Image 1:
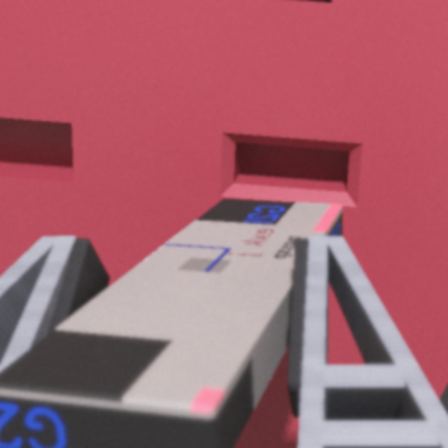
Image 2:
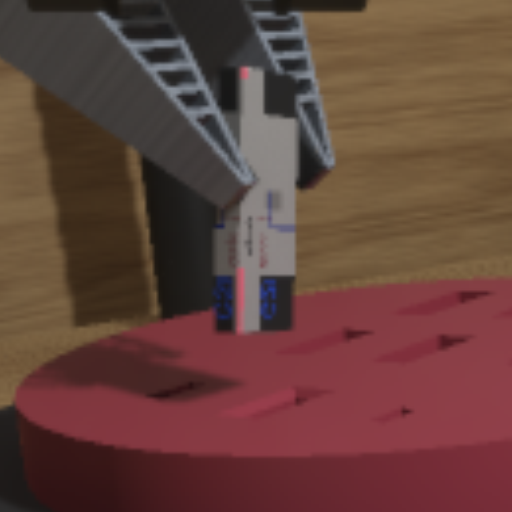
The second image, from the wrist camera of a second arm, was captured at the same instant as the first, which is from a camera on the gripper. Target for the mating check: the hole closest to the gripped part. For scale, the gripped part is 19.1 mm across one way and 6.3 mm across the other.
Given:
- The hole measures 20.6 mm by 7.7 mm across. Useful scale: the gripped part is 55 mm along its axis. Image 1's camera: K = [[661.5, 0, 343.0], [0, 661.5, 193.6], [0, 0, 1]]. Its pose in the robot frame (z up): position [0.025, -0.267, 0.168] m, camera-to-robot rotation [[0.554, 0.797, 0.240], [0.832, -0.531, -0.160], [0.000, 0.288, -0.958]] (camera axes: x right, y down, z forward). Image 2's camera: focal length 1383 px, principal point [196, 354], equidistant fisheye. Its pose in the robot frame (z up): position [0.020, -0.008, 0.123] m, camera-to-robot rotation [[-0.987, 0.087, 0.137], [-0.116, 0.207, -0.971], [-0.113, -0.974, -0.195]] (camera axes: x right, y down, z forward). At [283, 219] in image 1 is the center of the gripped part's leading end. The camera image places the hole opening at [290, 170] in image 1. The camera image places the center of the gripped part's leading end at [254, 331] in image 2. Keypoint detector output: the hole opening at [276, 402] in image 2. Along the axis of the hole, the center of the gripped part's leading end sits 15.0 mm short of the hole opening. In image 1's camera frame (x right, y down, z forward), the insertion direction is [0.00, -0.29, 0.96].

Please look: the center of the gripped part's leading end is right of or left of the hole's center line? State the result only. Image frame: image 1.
right
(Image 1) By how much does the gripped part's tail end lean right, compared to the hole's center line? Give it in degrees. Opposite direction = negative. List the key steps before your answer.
Tip at [283, 219]
50 mm back along its center line: [128, 396]
If it were straight, that would be at [232, 412]
The difference has a component of 104.7 px left
At about 11.88 px/mm, that's 104.7 / 11.88 = 8.8 mm
Its tail end leans asin(8.8 / 50) = 10° that way, so its tip points right
Final answer: -10
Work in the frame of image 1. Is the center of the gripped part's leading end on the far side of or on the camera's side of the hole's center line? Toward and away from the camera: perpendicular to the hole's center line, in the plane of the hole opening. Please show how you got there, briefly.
Image 1: tip at [283, 219], hole at [290, 170]
Image 2: tip at [254, 331], hole at [276, 402]
Let g be the gap along the axis, d the offset away from image 1's camera, and s the offset to the right in image 1
s ≈ 1.1 mm
In image 1 it looks 7.8 mm out along the axis: 0.26 g + 0.96 d - 0.02 s = 7.8
In image 2 it looks 15.2 mm out along the axis: 0.97 g + 0.19 d - 0.13 s = 15.2
Solving: g = 15.0 mm, d = 4.1 mm
Final answer: far side
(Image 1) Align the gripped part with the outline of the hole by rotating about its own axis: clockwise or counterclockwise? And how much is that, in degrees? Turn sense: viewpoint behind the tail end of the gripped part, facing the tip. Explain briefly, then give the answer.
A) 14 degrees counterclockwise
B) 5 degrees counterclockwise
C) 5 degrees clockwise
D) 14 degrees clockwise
Across its tip, its midline runs from [225, 216] to [343, 223]
Matched to the hole, that would run from [225, 211] to [343, 228]
So it's rolled about 5° counterclockwise
Final answer: C
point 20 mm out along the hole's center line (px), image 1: [280, 204]
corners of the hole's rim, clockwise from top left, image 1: [233, 144], [350, 153], [346, 195], [231, 186]
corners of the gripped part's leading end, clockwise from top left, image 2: [213, 332], [270, 329], [293, 331], [237, 334]
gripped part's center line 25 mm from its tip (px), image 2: [256, 212]
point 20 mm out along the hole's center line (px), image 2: [266, 309]
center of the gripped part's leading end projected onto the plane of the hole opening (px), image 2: [261, 400]
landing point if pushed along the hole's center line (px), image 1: [290, 192]
